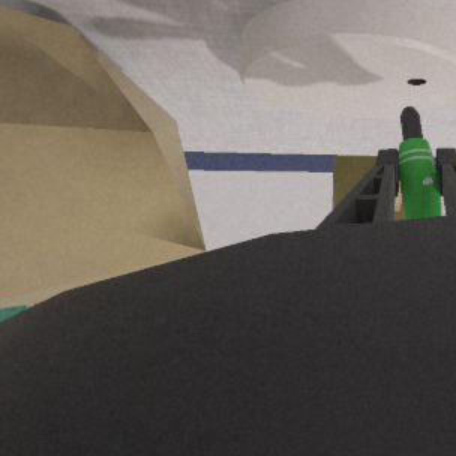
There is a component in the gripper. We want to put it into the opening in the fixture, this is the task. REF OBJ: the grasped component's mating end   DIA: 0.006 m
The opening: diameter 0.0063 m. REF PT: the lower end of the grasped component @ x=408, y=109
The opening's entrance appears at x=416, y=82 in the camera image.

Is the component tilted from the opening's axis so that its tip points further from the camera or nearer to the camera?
further

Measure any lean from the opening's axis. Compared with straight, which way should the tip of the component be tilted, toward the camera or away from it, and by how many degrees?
Toward the camera, 10°

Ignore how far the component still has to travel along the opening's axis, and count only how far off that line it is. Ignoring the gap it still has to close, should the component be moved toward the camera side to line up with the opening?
No

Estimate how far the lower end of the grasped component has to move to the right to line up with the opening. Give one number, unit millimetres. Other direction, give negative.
+2.6

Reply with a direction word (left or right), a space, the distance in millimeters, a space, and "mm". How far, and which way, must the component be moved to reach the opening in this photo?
right 2.6 mm

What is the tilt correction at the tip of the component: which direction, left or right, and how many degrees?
Right, 6°
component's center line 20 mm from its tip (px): x=417, y=170
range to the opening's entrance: 15.0 cm
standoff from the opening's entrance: 10.2 mm
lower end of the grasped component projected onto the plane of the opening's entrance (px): x=408, y=77
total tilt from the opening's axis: 12 deg
